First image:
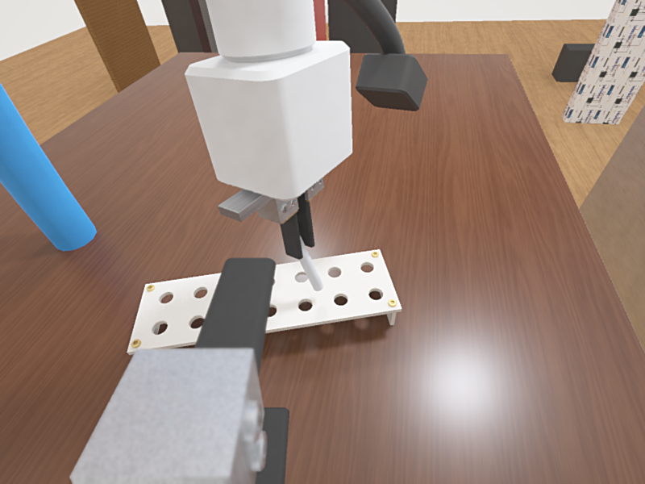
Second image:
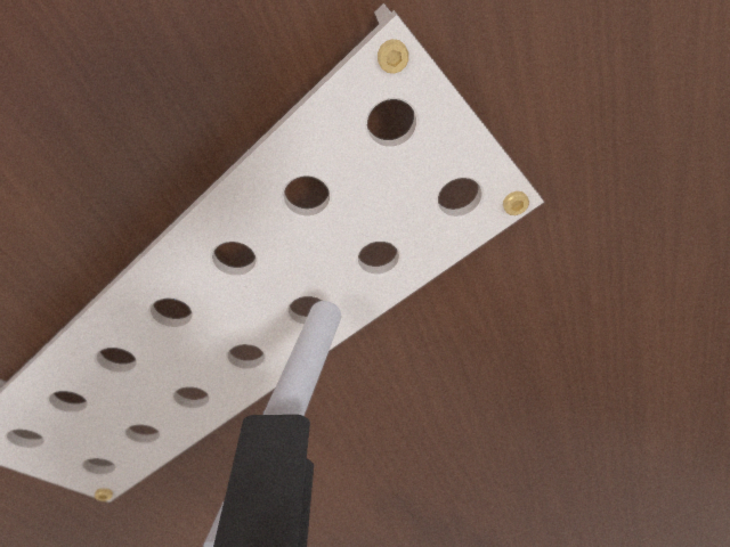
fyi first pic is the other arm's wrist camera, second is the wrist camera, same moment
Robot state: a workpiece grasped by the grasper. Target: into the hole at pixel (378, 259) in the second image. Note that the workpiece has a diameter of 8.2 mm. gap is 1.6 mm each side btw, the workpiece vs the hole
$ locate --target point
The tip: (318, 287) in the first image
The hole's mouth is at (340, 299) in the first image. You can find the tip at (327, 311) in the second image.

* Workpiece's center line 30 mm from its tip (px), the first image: (304, 258)
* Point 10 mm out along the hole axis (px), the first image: (340, 291)
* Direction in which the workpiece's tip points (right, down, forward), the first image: [0.34, 0.77, 0.55]
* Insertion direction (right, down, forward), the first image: [0.06, 0.70, 0.71]
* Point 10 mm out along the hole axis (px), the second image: (383, 283)
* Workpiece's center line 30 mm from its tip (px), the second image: (287, 404)
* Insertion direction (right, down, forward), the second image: [-0.09, -0.63, 0.77]
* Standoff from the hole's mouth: 12.2 mm
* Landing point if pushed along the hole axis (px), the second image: (325, 281)
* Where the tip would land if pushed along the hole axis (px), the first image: (319, 297)
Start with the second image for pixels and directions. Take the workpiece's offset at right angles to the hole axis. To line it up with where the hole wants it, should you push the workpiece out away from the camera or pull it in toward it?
Pull in
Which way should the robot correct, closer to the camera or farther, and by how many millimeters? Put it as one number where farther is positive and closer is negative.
-5.7 mm
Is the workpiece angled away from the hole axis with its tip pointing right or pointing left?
Right
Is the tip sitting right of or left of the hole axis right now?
Left
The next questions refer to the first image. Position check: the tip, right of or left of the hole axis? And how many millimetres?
Left, 16.0 mm
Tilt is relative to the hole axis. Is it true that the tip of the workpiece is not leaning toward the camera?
No
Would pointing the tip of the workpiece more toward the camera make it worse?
Yes
